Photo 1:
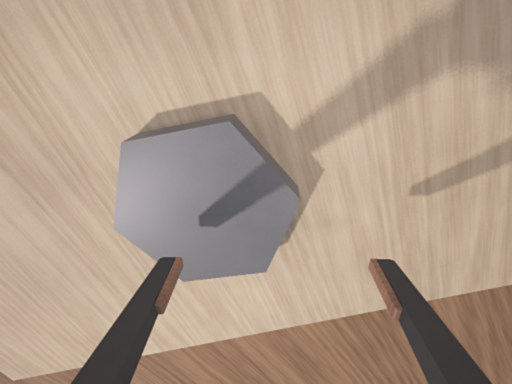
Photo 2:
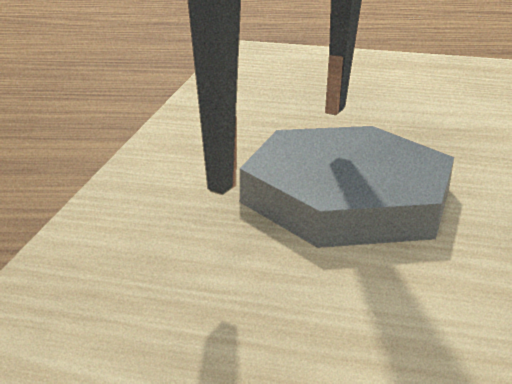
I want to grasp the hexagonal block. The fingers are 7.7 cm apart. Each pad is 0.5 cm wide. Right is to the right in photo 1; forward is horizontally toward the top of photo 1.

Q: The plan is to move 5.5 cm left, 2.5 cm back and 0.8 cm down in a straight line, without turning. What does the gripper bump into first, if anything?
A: Nothing
